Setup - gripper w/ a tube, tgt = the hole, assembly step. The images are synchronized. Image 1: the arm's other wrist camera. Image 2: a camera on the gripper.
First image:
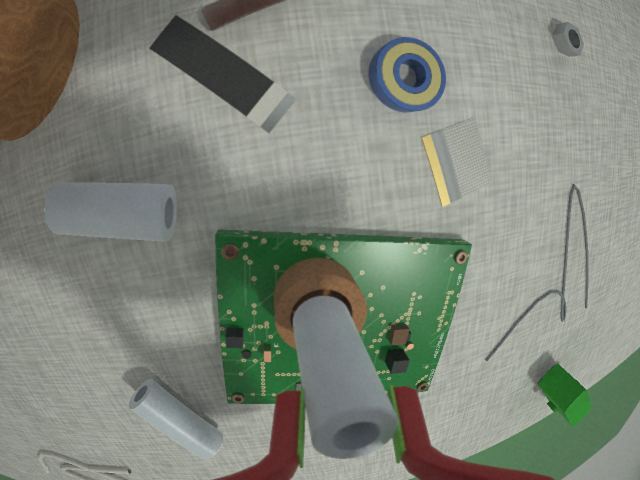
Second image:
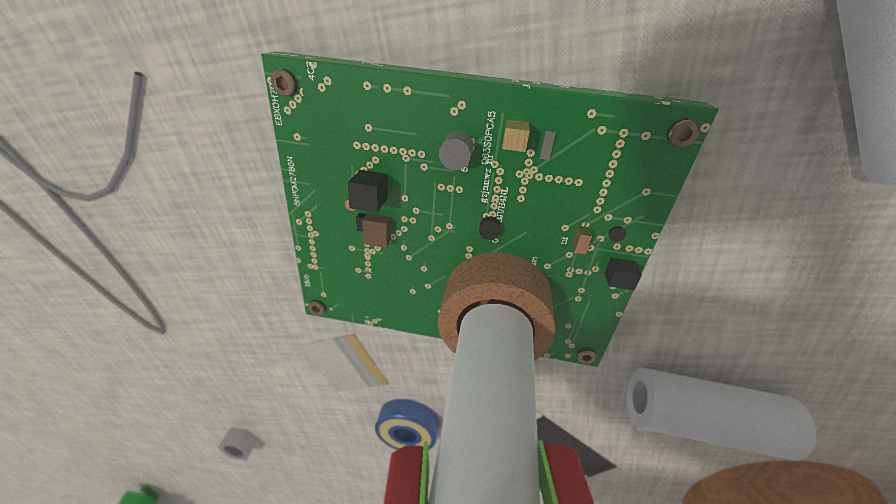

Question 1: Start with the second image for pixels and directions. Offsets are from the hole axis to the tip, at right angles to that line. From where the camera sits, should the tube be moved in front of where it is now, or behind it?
behind
